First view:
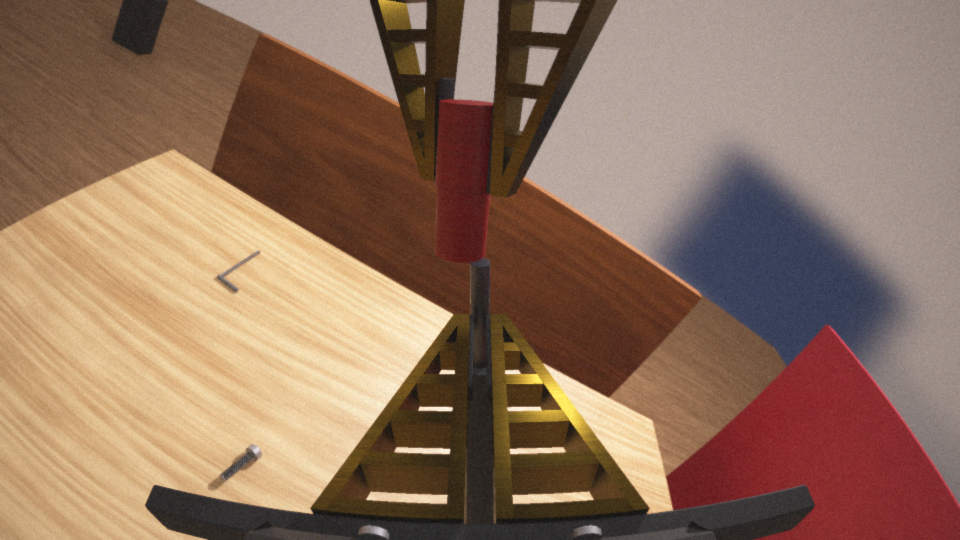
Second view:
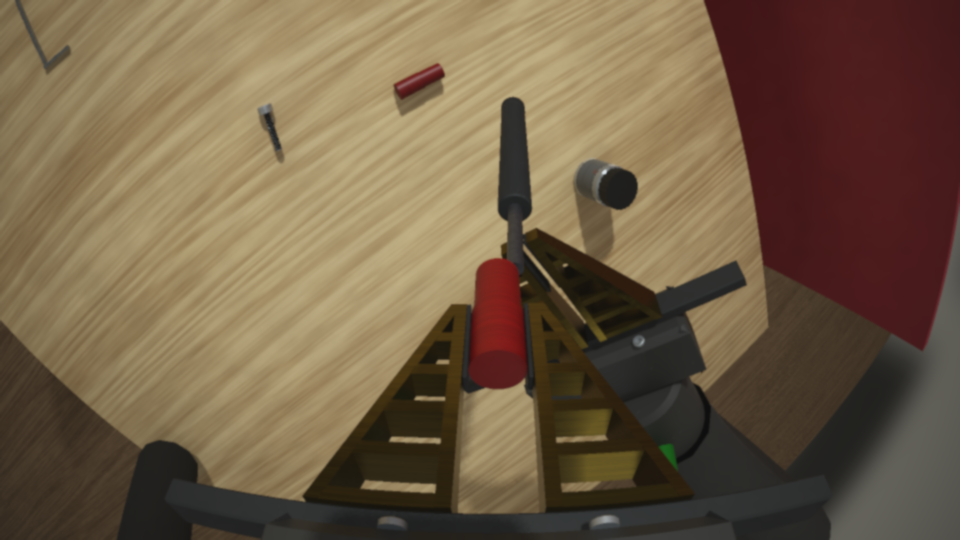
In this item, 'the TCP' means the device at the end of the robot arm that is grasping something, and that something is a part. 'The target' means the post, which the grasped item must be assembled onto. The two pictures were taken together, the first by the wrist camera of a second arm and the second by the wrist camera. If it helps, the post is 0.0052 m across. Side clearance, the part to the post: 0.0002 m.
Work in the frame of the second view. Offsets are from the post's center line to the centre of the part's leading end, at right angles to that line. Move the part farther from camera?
No
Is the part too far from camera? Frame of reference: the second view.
Yes
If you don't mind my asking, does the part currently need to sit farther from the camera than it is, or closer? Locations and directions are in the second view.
closer
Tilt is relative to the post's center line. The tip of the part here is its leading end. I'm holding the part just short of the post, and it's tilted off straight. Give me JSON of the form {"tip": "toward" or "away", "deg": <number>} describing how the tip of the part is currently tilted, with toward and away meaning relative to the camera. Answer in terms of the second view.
{"tip": "away", "deg": 5}
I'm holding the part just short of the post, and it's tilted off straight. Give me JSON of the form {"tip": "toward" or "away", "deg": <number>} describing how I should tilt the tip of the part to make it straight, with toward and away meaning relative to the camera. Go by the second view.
{"tip": "toward", "deg": 5}
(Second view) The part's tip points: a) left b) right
a
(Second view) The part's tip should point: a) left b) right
b
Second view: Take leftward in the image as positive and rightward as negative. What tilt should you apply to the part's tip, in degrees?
-2°
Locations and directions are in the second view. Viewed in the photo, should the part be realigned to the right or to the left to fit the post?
Right
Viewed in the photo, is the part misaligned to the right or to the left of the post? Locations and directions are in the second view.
Left
